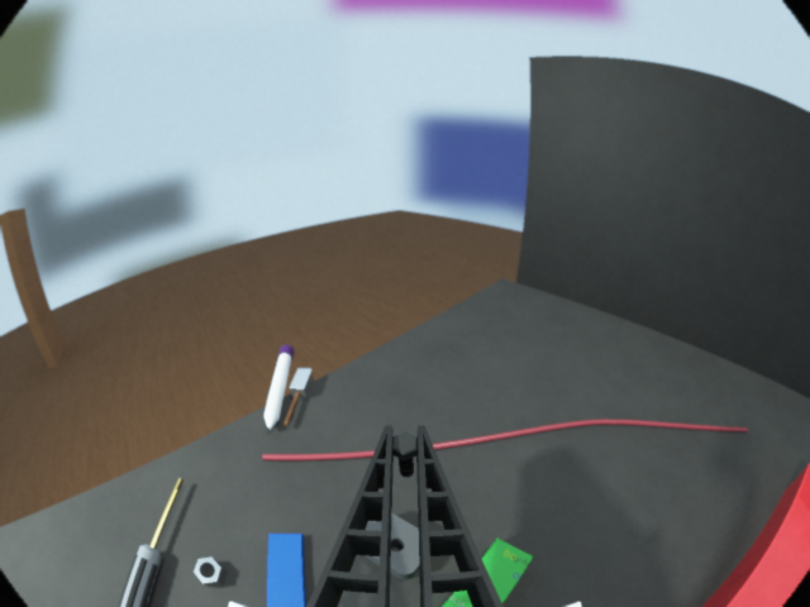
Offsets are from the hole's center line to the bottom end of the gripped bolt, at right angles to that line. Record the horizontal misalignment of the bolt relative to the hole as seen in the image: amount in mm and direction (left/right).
5.2 mm right
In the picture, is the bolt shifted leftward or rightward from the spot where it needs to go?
It's shifted rightward.
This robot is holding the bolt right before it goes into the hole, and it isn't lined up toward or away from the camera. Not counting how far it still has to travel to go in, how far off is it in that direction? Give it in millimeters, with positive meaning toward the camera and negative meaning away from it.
-16.6 mm
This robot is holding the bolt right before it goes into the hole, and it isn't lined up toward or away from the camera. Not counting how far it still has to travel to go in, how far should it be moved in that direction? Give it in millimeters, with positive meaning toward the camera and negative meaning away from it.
+16.6 mm
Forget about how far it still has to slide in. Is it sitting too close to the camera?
No
